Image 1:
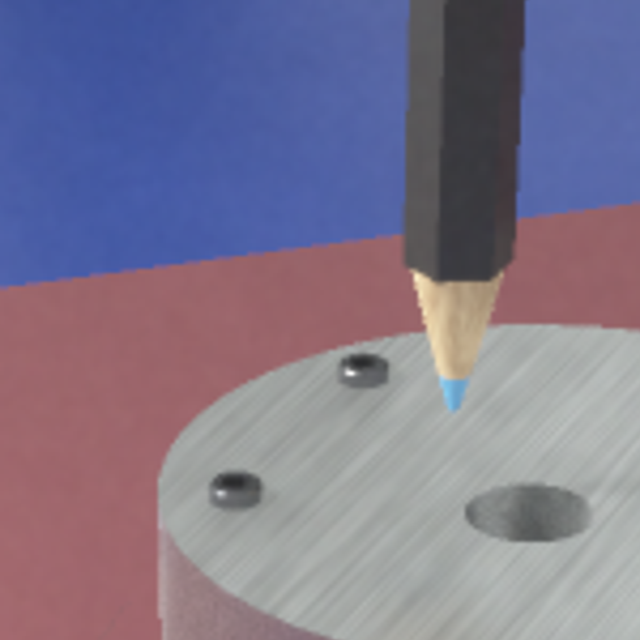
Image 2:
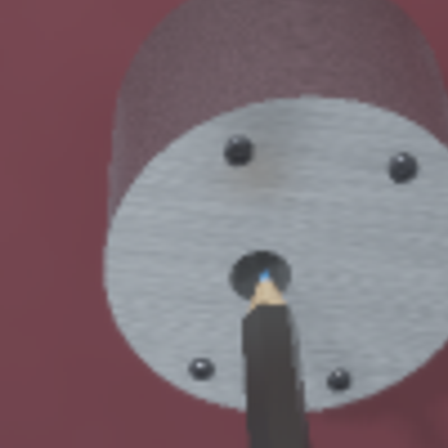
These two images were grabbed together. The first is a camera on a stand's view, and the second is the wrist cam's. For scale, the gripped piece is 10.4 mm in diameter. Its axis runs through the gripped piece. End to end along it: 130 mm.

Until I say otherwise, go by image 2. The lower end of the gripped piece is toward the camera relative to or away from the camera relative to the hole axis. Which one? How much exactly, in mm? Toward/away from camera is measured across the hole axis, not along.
Toward, 7.9 mm
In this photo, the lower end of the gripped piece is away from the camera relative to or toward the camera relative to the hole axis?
Toward
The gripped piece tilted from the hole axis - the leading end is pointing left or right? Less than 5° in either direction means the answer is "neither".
neither
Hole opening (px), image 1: (529, 512)
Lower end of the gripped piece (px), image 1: (453, 408)
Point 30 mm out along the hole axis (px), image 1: (544, 209)
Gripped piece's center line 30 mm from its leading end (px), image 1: (464, 95)
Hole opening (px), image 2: (260, 277)
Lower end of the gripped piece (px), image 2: (265, 274)
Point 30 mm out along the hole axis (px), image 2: (268, 378)
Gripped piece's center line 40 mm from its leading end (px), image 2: (277, 423)
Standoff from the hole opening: 9.6 mm
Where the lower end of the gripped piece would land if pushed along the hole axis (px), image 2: (262, 243)
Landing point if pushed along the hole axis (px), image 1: (450, 501)
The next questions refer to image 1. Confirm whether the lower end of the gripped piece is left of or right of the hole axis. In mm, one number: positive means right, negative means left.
-7.7
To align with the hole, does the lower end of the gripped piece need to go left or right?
Right
